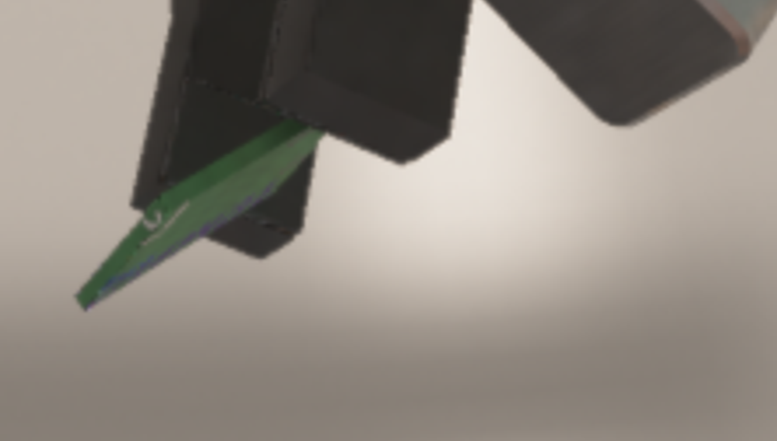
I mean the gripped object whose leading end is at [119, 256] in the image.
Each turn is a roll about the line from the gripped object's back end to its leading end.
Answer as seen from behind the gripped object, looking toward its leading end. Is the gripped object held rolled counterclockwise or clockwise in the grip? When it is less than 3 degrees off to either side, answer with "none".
Clockwise
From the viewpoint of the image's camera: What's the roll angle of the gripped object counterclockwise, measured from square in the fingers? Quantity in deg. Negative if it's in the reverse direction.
+8
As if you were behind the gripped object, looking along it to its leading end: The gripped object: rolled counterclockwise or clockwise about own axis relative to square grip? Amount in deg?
8 degrees clockwise
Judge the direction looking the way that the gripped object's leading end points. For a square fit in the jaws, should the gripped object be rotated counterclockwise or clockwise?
Counterclockwise
